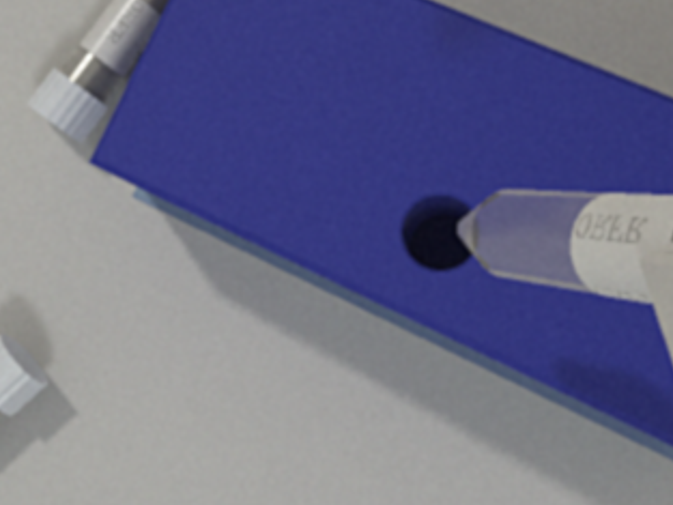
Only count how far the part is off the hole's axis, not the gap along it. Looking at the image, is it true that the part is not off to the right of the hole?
No
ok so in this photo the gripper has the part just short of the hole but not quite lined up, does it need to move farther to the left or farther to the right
farther to the left
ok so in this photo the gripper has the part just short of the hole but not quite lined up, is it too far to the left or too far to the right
too far to the right
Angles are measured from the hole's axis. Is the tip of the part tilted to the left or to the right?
The tip is tilted to the left.
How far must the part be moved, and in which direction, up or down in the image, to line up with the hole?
2.5 mm up
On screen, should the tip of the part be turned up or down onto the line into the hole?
down
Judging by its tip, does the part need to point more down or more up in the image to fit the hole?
down
